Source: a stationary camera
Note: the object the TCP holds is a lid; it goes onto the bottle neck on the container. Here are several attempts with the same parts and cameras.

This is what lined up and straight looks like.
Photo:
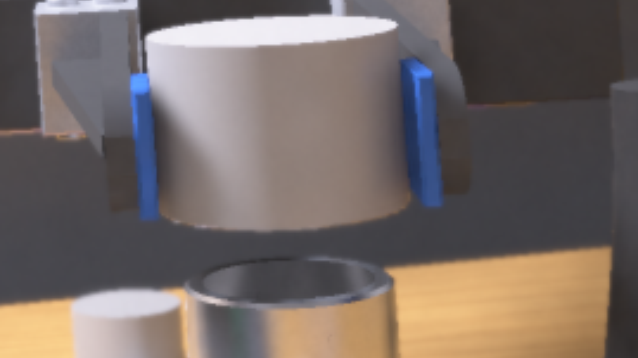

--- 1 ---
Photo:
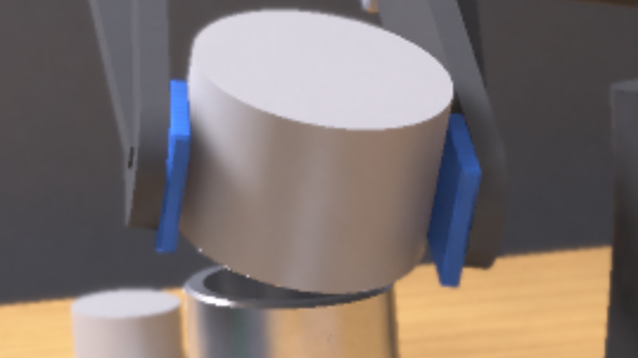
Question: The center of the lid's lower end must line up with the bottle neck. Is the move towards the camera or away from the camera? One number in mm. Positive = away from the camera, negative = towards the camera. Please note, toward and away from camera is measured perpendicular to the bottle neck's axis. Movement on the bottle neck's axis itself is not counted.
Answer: 1.4

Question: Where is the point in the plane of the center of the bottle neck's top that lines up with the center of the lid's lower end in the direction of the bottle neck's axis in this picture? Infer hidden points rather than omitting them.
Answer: (300, 281)
